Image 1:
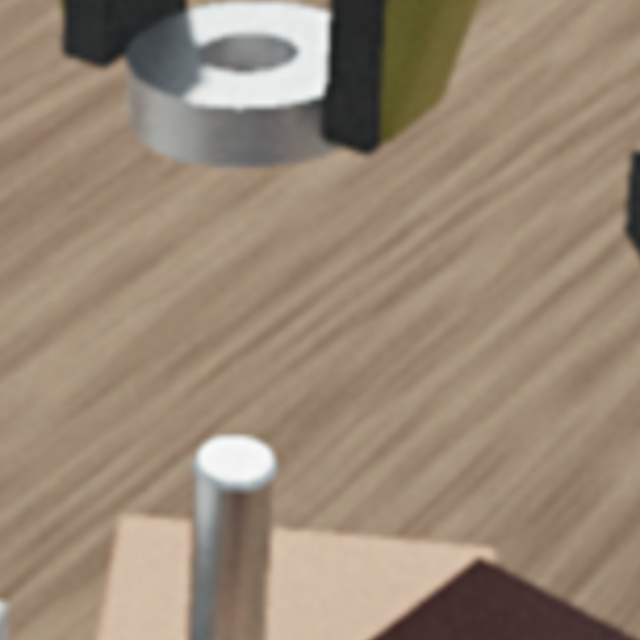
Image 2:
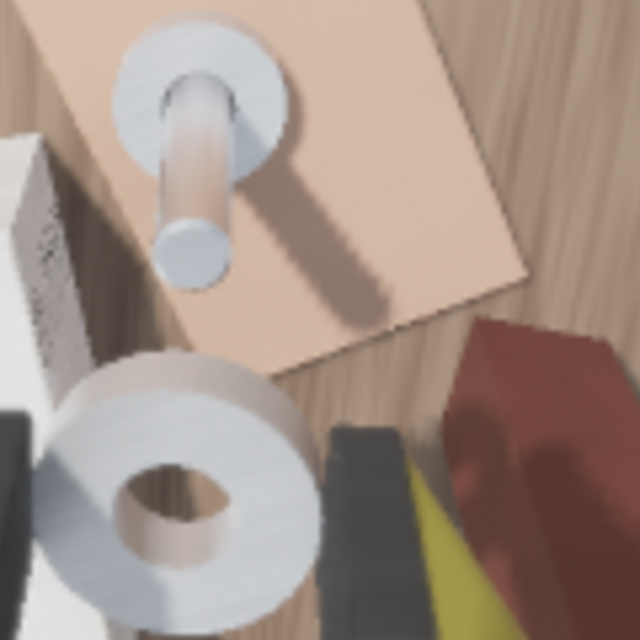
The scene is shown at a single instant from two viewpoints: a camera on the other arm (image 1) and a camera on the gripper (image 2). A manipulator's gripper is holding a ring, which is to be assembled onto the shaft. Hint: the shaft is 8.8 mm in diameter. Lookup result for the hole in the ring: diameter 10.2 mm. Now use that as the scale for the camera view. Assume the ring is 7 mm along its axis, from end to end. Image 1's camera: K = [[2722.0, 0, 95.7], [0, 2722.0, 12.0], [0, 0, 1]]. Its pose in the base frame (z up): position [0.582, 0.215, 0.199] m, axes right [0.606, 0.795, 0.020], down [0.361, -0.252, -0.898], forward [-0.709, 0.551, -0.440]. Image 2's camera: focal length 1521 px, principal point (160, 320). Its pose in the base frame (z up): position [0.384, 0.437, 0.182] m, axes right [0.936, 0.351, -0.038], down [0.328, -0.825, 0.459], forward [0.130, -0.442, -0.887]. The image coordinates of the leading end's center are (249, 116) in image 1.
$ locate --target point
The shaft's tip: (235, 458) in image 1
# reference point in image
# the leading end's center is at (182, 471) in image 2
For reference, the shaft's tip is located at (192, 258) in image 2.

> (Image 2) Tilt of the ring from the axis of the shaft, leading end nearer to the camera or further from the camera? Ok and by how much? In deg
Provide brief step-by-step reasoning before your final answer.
Leading end at (182, 471)
10 mm back along its center line: (169, 541)
If it were straight, that would be at (179, 541)
The difference has a component of 0.3 px further from the camera
At about 10.46 px/mm, that's 0.3 / 10.46 = 0.0 mm
Its back end leans asin(0.0 / 10) = 0° that way
Answer: 0°

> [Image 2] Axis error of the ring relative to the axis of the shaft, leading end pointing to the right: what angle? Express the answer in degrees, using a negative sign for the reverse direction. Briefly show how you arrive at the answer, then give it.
Leading end at (182, 471)
10 mm back along its center line: (169, 541)
If it were straight, that would be at (179, 541)
The difference has a component of 10.3 px to the left
At about 12.75 px/mm, that's 10.3 / 12.75 = 0.8 mm
Its back end leans asin(0.8 / 10) = 5° that way, so its leading end points to the right
Answer: 5
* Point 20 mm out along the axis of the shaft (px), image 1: (243, 295)
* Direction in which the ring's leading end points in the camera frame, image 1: [0.05, 0.91, 0.40]
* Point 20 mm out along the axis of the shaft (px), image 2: (188, 346)
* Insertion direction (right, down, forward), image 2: [0.04, -0.46, 0.89]
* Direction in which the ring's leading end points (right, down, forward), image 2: [0.12, -0.46, 0.88]
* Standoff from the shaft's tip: 40.9 mm
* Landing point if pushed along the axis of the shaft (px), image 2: (192, 264)
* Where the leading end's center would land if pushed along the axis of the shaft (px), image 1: (232, 462)

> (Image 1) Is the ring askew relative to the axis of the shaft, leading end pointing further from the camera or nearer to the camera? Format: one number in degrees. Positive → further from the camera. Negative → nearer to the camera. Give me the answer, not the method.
-2
